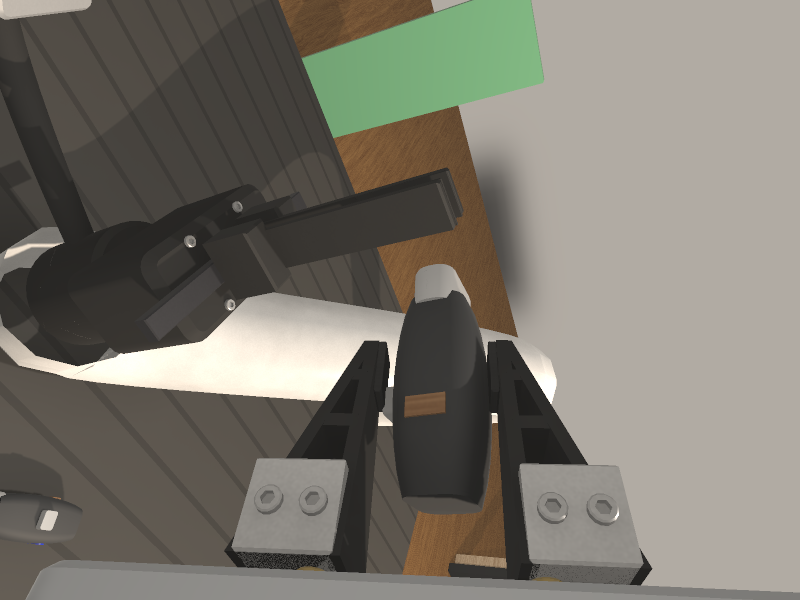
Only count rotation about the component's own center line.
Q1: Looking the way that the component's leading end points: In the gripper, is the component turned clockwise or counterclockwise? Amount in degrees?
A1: counterclockwise, 17°
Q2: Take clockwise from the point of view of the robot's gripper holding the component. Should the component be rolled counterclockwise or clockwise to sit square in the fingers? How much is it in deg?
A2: clockwise, 17°
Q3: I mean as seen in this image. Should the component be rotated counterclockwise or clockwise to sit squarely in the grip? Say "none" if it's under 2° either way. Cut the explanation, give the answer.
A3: clockwise
